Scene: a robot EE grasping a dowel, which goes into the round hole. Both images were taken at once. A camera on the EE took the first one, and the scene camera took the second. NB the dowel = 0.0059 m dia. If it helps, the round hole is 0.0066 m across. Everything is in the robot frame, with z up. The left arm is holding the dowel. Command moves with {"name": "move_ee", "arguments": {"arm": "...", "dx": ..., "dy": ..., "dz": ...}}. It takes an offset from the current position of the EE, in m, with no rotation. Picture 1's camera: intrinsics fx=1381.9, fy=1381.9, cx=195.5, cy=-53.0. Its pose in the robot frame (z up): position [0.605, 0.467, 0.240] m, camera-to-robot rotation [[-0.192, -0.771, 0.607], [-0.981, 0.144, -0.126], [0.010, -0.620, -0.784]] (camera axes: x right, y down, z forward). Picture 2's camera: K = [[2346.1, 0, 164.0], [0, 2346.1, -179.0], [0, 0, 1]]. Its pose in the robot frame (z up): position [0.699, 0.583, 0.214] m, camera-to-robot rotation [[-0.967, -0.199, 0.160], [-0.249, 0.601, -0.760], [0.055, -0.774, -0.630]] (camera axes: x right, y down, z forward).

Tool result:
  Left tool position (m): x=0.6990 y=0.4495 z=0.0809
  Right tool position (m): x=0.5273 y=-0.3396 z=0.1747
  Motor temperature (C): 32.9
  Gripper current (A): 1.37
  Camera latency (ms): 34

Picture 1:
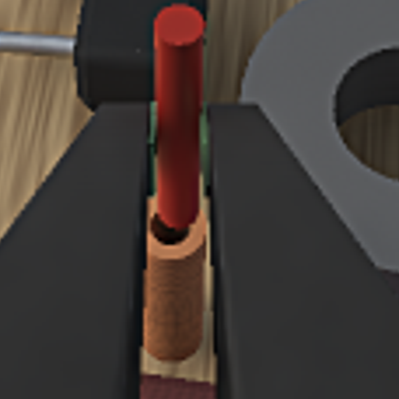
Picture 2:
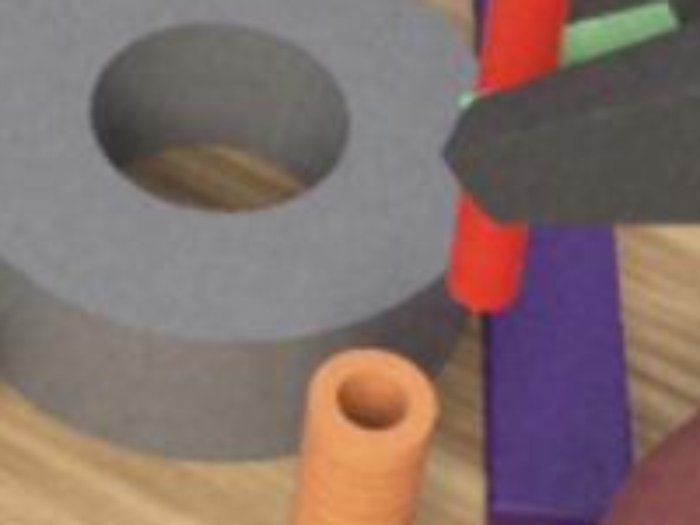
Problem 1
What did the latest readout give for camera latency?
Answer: 34 ms
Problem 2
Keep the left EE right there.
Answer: {"name": "move_ee", "arguments": {"arm": "left", "dx": 0.0000, "dy": 0.0000, "dz": 0.0000}}
